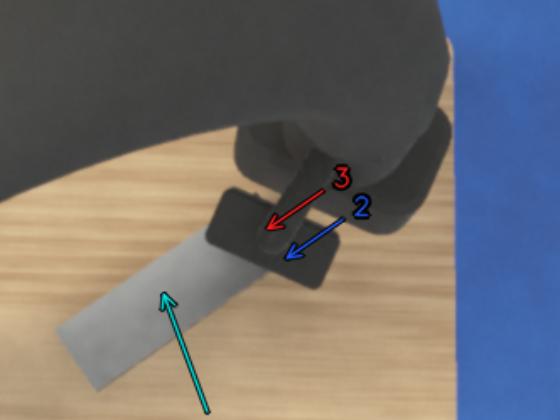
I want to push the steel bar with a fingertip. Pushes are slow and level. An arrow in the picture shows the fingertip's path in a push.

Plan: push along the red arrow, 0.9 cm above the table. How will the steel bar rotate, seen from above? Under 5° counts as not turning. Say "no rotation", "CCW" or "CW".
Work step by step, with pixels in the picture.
The push goes from (322, 191) to (268, 228).
In the picture, it goes mostly left.
The center of mass is at (177, 291).
The push's line passes through the center of mass.
Pushing left, through the center of mass, slides it with almost no turn.
Answer: no rotation
